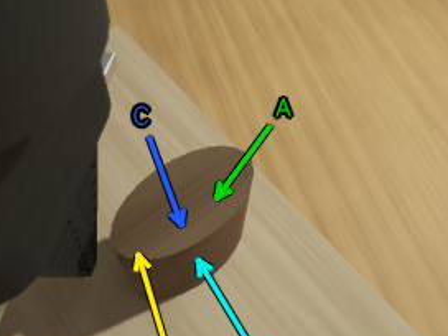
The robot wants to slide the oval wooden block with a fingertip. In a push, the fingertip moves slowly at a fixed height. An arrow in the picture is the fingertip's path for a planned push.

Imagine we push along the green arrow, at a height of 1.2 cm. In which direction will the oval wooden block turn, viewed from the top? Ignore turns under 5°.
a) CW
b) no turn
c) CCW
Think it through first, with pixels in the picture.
The push goes from (269, 126) to (217, 197).
In the picture, it goes mostly down.
The center of mass is at (186, 226). Projected to the push's height, it's at (187, 237).
The push's line passes through the center of mass.
Pushing down, through the center of mass, slides it with almost no turn.
Answer: b
